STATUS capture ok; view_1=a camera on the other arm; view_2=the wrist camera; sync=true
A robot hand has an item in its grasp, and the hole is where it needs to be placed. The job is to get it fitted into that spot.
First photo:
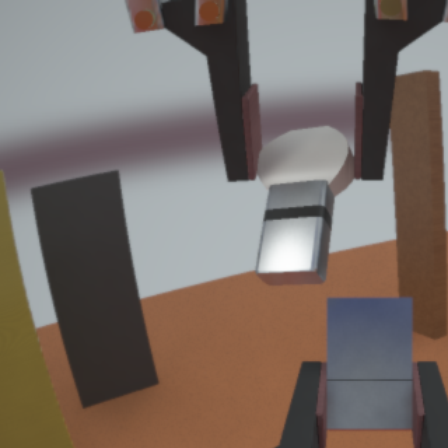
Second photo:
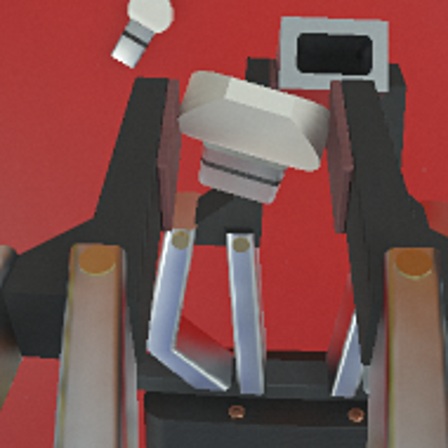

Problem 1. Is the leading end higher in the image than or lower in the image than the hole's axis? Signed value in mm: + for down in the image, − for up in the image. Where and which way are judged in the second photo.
25.6

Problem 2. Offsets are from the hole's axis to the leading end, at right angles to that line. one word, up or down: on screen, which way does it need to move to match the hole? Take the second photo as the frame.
up

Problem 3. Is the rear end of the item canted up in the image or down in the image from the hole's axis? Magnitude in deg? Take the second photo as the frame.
Up, 12 deg

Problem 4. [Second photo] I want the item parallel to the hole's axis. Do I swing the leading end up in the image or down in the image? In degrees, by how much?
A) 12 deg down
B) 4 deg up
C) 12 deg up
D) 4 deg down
C

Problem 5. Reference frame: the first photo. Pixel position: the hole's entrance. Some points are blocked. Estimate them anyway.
(369, 300)

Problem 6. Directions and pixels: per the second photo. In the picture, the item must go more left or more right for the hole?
More right

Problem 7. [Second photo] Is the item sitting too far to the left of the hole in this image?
Yes

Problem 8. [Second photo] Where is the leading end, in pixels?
(240, 176)

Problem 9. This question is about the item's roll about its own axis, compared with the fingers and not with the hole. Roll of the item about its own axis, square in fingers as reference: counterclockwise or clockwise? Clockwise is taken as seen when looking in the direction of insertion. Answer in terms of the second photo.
Clockwise

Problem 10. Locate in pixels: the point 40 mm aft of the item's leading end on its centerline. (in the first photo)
(310, 139)

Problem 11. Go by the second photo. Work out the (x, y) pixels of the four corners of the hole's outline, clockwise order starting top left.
(297, 32), (372, 35), (372, 76), (295, 72)

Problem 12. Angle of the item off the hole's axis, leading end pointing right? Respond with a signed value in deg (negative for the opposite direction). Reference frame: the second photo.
-5

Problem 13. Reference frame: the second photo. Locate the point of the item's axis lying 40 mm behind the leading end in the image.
(258, 103)

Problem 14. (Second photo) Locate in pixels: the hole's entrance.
(334, 54)

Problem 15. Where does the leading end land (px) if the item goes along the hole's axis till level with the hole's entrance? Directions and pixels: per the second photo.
(240, 177)

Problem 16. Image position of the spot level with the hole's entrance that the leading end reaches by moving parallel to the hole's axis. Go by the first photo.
(289, 287)

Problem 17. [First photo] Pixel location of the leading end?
(290, 278)

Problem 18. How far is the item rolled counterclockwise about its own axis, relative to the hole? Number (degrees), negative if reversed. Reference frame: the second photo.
-14

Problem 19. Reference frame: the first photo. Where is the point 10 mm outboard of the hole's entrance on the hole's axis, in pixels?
(369, 265)

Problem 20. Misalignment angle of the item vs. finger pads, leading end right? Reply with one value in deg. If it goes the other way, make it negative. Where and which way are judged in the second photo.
-4
